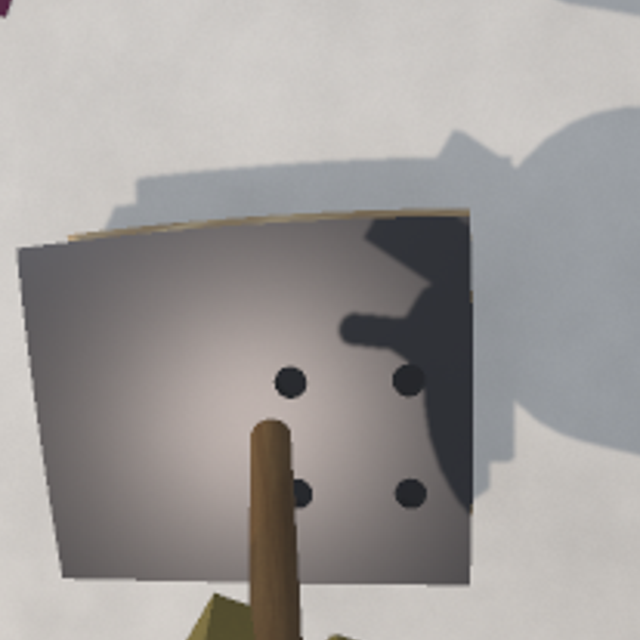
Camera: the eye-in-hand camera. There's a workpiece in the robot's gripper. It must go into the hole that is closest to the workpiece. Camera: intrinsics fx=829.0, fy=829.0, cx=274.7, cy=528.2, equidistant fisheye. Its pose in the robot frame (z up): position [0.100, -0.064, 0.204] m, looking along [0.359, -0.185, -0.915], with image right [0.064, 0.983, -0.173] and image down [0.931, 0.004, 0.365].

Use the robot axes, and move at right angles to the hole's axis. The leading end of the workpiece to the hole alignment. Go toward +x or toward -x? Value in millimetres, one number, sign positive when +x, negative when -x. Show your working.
Move to the right ≈ -3.5 mm, along [0.06, 1.00, 0.00]
Move toward the bottom of the picture ≈ 0.1 mm, along [1.00, -0.06, 0.00]
x: -3.5 × 0.06 + 0.1 × 1.0 = -0.1 mm
So: -0.1

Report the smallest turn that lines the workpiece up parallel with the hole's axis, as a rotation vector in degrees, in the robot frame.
[9, -17, 0]

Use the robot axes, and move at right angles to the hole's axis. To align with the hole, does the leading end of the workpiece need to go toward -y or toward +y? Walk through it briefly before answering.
Move to the right ≈ -3.5 mm, along [0.06, 1.00, 0.00]
Move toward the bottom of the picture ≈ 0.1 mm, along [1.00, -0.06, 0.00]
y: -3.5 × 1.0 + 0.1 × -0.06 = -3.5 mm
So: -y

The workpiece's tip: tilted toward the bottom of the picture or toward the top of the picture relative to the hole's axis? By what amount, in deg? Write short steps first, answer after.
Tip at (270, 436)
30 mm back along its center line: (273, 561)
If it were straight, that would be at (227, 500)
The difference has a component of 63.3 px toward the bottom of the picture
At about 7.48 px/mm, that's 63.3 / 7.48 = 8.5 mm
Its tail end leans asin(8.5 / 30) = 16° that way, so its tip points toward the top of the picture
So: up, 16°

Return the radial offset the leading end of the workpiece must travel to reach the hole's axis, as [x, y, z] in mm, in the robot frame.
[-0.1, -3.5, 0.0]

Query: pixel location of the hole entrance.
(290, 382)

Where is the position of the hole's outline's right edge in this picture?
(307, 383)

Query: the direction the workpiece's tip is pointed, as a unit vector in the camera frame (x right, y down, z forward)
[-0.01, -0.62, 0.79]

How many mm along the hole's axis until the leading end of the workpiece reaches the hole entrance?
Can't tell exactly from nearly end-on: about 35 to 53 mm. A look from the side would settle it.

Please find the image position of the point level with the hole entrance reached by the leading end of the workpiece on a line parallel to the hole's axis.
(307, 382)

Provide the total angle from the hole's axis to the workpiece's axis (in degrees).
20°
